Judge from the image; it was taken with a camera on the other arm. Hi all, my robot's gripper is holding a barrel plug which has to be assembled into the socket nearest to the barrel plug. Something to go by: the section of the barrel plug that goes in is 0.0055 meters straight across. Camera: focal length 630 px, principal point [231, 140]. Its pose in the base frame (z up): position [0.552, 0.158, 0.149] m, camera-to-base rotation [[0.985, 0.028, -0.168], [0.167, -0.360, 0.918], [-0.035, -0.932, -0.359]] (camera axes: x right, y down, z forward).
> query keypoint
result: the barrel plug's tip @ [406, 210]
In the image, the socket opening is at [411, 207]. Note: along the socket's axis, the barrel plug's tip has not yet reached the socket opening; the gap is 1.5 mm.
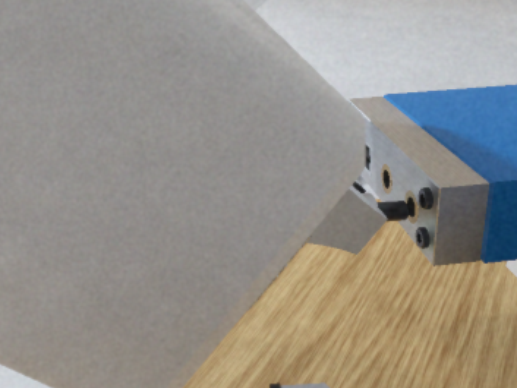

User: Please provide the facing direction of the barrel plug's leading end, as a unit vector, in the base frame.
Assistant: [0.92, 0.38, -0.09]
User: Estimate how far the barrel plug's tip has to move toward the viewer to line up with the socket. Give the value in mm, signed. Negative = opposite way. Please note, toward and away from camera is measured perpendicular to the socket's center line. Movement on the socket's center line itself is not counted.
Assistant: +0.3
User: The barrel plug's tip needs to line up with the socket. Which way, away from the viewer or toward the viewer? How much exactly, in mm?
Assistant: toward, 0.3 mm
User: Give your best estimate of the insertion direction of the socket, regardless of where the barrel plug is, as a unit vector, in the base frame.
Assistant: [0.96, 0.30, 0.00]
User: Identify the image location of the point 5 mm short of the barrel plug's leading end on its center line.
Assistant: [389, 211]
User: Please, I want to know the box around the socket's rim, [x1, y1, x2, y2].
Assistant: [407, 196, 415, 217]
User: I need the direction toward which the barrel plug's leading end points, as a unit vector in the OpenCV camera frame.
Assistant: [0.97, -0.03, 0.23]
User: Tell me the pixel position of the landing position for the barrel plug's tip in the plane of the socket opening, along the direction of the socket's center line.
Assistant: [411, 209]
